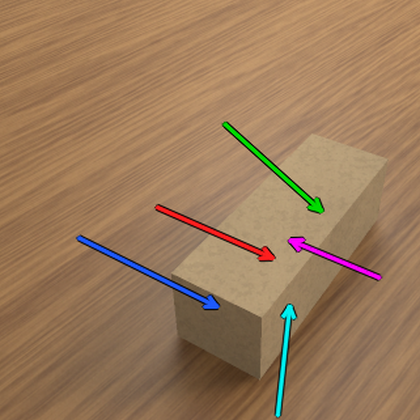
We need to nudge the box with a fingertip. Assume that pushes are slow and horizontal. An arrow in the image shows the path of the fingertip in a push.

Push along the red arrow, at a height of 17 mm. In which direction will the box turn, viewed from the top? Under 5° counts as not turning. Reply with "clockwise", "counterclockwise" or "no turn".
counterclockwise
